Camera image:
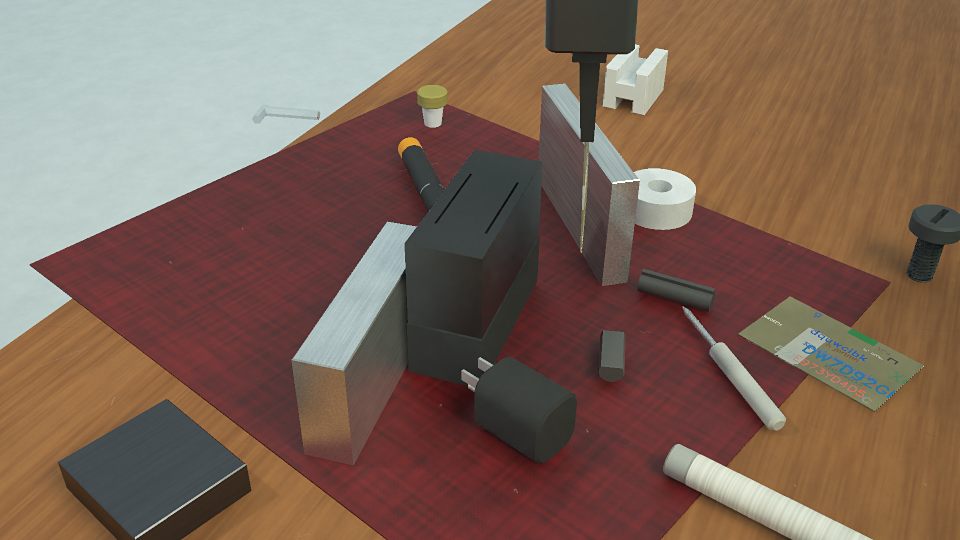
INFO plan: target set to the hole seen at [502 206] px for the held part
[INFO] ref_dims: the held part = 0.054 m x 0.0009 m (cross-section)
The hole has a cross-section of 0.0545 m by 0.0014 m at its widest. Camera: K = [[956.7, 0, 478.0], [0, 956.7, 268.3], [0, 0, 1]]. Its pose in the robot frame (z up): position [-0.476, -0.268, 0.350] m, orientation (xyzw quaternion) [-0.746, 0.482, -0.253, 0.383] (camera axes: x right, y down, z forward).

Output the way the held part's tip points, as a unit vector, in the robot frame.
[0.02, -0.03, -1.00]
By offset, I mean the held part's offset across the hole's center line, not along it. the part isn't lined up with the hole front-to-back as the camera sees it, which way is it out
forward, toward the camera
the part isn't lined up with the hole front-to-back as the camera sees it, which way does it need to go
back, away from the camera
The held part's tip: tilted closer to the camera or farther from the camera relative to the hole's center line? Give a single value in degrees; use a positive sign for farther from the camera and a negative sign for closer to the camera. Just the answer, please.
1
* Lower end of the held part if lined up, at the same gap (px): (502, 204)
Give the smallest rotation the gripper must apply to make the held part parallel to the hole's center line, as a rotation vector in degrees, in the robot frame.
[2, 1, 0]
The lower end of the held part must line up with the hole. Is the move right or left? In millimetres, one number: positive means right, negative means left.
-42
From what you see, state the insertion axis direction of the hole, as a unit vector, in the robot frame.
[0.00, 0.00, -1.00]
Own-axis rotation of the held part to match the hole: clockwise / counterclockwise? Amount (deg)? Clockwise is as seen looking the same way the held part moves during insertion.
12° clockwise
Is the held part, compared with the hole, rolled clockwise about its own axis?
No
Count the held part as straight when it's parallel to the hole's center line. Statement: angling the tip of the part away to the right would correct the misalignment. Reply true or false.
false
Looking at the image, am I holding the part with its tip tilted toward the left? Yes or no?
No
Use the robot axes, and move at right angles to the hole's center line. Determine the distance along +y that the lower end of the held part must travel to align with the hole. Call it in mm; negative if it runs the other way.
45
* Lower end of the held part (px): (583, 222)
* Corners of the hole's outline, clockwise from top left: (516, 182), (518, 183), (487, 232), (484, 232)
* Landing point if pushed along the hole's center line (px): (583, 225)
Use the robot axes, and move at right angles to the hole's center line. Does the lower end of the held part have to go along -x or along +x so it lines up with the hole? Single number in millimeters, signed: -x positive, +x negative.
1
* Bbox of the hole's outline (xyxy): [484, 182, 518, 232]
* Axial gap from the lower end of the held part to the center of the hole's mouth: 2 mm
